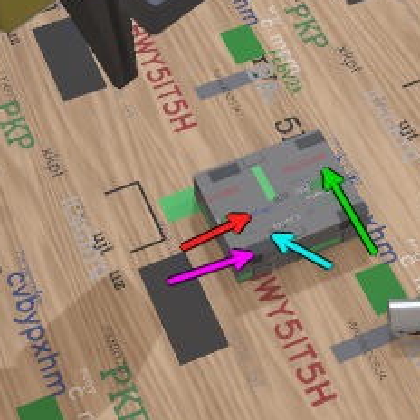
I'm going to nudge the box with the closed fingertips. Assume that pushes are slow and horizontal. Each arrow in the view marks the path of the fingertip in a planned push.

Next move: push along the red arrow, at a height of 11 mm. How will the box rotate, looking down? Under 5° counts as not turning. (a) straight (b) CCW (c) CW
a
